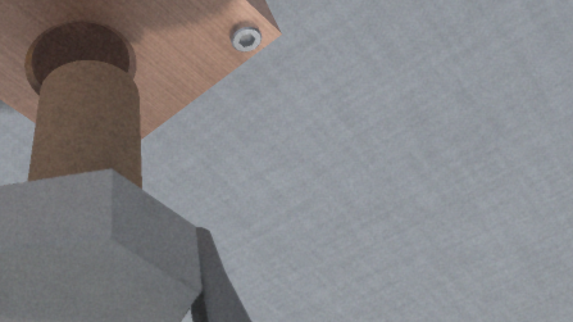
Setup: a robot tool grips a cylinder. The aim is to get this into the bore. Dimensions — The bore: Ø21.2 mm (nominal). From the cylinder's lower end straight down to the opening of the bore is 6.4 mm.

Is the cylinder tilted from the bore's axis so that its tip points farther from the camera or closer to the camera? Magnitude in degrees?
Closer, 4°
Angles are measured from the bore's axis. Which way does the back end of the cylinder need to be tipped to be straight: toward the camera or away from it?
The back end needs to be tipped toward the camera.
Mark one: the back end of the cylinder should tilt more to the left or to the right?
right
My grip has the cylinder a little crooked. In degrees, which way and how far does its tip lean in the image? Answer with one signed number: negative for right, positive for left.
-4°
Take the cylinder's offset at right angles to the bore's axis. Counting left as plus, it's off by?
-1.5 mm
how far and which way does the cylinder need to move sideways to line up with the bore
1.5 mm left
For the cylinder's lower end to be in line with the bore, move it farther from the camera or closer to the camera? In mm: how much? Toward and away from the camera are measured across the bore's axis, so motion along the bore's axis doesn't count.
Closer, 3.3 mm
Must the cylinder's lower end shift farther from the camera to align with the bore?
No
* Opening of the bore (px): (80, 66)
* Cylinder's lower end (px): (89, 97)
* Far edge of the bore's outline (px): (82, 104)
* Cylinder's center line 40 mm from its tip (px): (79, 272)
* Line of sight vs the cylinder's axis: 44°
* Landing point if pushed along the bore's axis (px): (88, 78)
